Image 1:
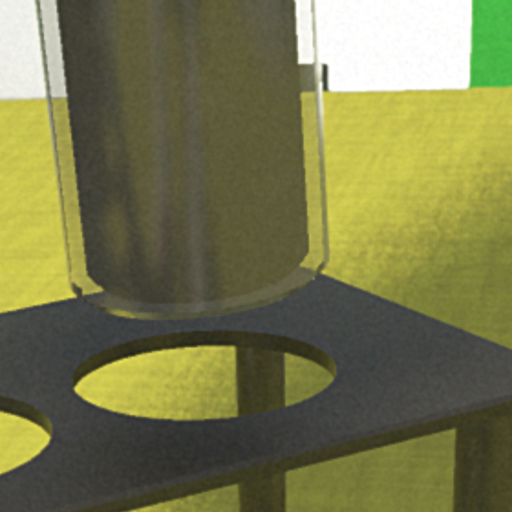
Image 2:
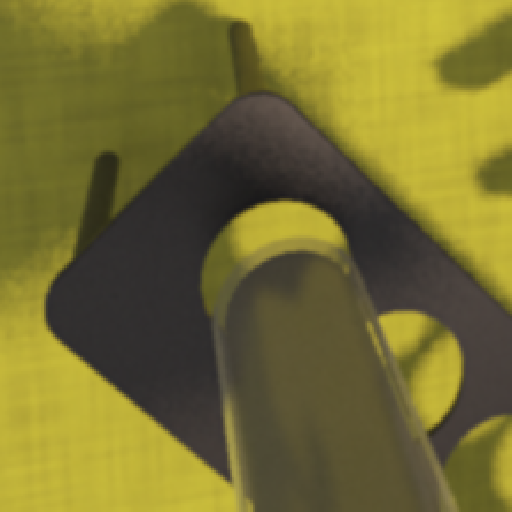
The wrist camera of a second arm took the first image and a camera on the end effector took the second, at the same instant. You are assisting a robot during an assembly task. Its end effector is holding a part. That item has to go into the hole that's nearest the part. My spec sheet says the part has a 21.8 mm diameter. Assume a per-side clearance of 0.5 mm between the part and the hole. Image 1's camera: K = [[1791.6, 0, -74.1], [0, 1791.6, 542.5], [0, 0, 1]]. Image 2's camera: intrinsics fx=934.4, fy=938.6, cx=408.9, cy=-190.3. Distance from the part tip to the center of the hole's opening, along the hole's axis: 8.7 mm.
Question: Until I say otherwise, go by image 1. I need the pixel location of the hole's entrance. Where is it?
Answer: x=202, y=372
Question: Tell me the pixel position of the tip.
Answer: x=198, y=277
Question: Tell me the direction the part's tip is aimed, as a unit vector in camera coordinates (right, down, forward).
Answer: [0.15, 0.88, 0.44]
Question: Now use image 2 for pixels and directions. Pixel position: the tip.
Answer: x=289, y=306
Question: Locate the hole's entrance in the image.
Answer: x=277, y=275
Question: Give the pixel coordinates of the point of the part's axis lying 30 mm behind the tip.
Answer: x=331, y=463
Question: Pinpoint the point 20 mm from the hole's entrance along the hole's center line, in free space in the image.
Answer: x=291, y=356
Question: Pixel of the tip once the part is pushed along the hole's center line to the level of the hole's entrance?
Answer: x=282, y=274
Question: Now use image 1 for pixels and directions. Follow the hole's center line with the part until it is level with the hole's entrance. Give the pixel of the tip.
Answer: x=201, y=375
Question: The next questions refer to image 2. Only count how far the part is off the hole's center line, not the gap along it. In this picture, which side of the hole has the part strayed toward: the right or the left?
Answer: It has strayed toward the right.
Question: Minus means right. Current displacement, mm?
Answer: -1 mm
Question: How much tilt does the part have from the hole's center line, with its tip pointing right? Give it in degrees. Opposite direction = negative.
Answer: -3
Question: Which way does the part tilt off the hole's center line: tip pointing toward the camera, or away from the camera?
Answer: toward
